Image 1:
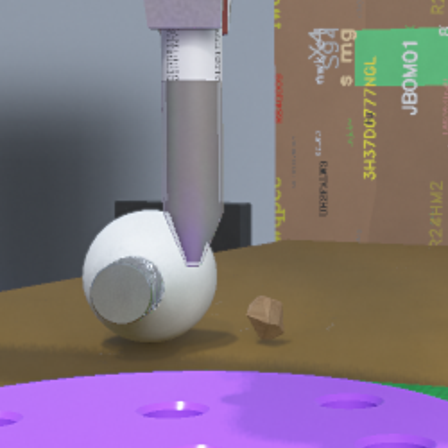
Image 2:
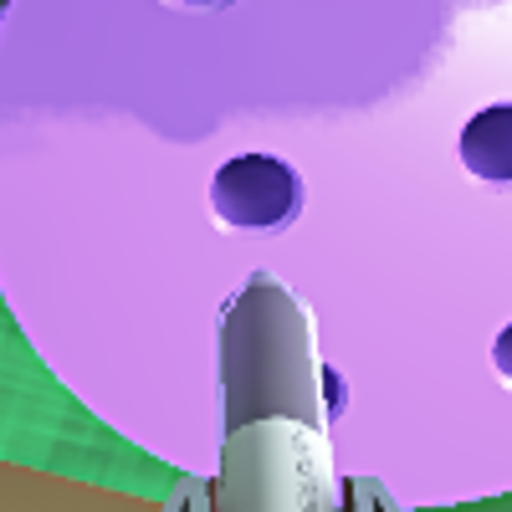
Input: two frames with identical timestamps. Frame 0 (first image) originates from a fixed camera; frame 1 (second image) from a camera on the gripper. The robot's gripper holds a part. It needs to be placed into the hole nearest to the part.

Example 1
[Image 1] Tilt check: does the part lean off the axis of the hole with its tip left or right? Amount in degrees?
0 deg
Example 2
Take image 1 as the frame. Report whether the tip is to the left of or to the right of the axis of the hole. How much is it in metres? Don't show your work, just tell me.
0.0045 m right
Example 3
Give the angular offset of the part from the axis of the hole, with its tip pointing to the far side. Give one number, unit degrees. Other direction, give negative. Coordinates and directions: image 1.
0
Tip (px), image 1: (193, 266)
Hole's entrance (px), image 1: (172, 409)
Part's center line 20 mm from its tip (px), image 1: (192, 168)
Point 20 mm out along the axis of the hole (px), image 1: (172, 314)
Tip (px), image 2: (262, 277)
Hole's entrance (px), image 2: (253, 196)
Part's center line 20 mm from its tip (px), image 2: (267, 367)
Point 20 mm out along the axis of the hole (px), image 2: (257, 266)
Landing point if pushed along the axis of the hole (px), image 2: (255, 169)
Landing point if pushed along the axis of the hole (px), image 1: (194, 410)
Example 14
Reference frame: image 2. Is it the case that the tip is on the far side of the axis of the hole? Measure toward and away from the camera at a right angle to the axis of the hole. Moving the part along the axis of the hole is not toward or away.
No
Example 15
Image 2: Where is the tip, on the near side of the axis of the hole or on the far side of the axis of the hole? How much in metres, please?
0.0045 m to the near side
